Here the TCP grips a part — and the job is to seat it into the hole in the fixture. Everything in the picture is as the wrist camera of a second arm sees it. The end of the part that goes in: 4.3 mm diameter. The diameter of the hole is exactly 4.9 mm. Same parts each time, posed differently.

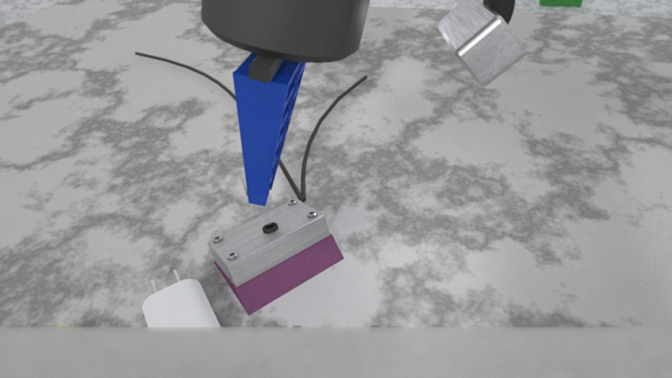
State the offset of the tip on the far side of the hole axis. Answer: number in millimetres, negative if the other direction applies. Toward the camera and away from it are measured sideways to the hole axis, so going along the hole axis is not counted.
-0.2

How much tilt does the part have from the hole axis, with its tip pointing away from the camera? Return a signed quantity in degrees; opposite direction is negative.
0
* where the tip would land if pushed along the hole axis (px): [269, 226]

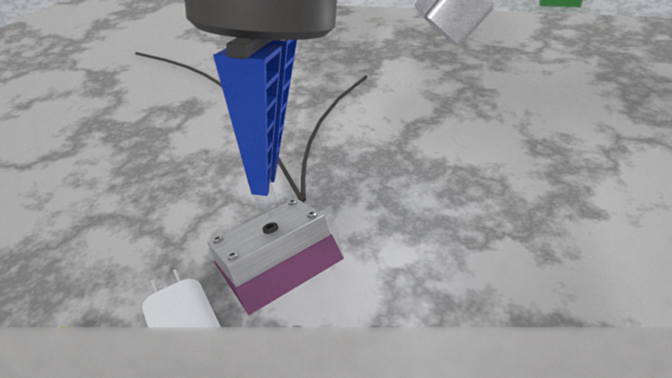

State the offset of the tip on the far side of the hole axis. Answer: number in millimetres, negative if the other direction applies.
6.9

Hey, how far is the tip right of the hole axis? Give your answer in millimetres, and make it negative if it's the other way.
3.0

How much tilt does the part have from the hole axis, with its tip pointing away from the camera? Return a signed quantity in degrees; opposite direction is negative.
-5
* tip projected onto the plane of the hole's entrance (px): [272, 219]
